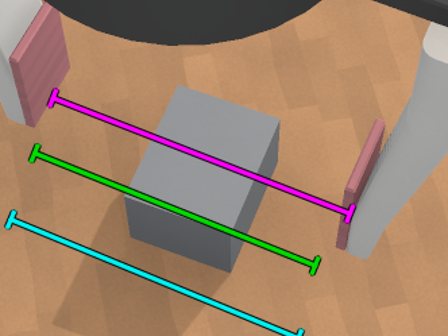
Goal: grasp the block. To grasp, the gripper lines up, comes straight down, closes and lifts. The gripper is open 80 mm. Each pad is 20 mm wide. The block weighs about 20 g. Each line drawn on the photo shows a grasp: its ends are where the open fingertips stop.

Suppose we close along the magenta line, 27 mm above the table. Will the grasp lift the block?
No.
